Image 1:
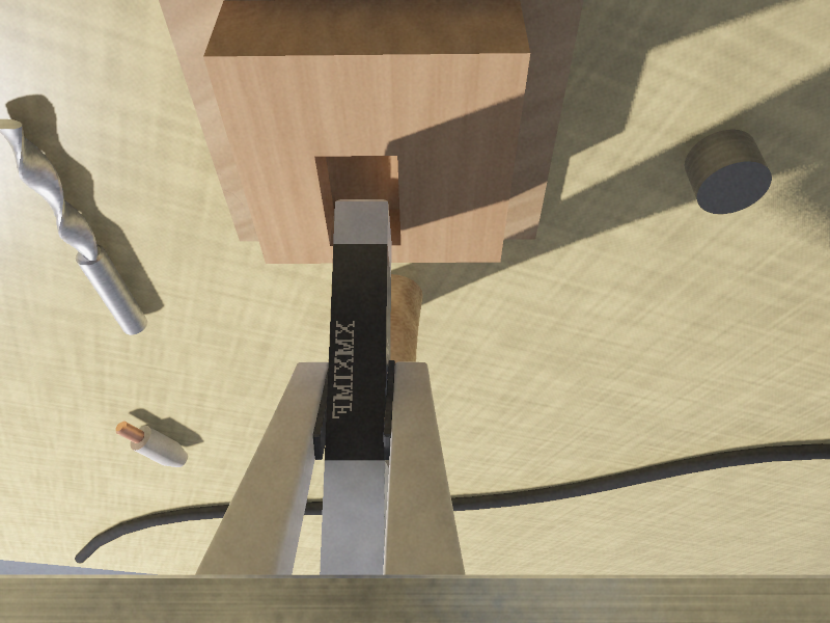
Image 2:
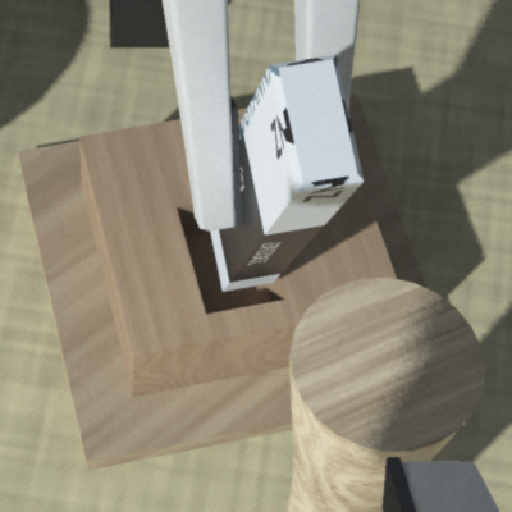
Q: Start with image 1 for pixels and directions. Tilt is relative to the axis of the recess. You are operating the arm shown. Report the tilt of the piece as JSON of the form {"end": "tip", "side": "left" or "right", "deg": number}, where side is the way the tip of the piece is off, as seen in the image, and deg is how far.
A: {"end": "tip", "side": "left", "deg": 2.2}
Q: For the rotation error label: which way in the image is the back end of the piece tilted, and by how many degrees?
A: Right, 2.2°
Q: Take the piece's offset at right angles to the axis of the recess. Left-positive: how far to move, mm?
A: 1.1 mm
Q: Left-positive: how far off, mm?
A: -1.1 mm
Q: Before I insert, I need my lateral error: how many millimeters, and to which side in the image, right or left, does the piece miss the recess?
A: 1.1 mm, right
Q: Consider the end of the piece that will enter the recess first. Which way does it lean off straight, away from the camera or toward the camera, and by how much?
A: Toward the camera, 18.9°
